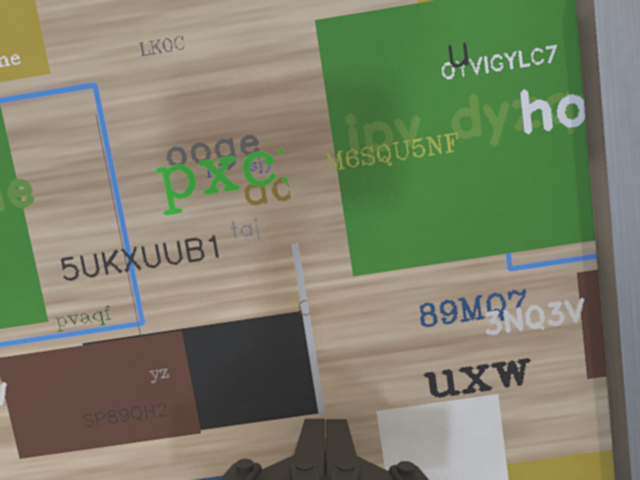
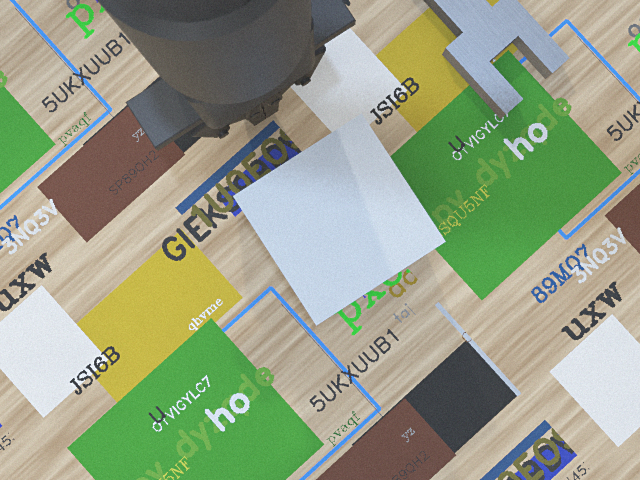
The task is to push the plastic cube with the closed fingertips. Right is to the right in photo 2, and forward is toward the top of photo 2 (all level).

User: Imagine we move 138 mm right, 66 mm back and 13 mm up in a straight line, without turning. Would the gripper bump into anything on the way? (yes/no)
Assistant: yes
